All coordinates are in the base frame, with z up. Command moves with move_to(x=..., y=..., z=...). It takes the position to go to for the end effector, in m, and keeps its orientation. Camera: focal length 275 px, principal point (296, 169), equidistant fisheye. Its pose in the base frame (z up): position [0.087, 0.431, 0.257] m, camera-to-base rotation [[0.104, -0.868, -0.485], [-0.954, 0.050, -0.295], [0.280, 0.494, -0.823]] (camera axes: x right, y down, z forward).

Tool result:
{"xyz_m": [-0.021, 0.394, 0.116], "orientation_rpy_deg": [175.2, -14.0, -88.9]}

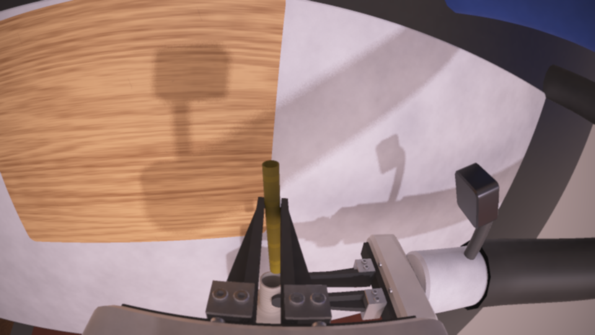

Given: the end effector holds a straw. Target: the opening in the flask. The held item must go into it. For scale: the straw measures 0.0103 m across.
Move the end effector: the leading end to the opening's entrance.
move_to(x=-0.044, y=0.395, z=0.109)
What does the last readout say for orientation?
[175.2, -14.0, -88.9]
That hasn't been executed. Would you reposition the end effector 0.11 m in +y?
move_to(x=-0.021, y=0.504, z=0.116)
